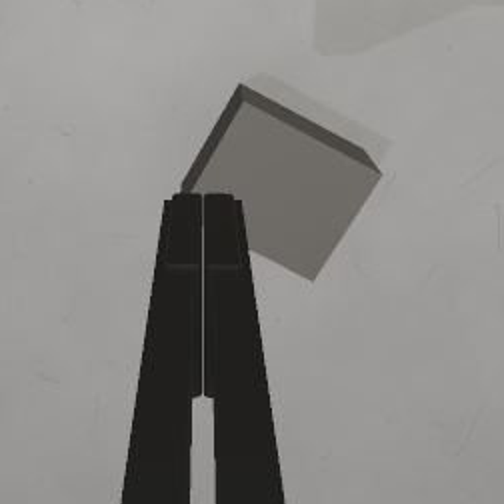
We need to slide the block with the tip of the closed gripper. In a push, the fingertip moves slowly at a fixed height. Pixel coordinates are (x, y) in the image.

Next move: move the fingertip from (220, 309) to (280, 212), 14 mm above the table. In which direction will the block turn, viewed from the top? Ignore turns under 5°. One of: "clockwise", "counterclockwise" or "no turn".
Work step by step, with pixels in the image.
In the image, it goes mostly up.
The center of mass is at (275, 179).
The push's line passes right of the center of mass.
Pushing up, right of the center of mass, turns it counterclockwise.
Answer: counterclockwise
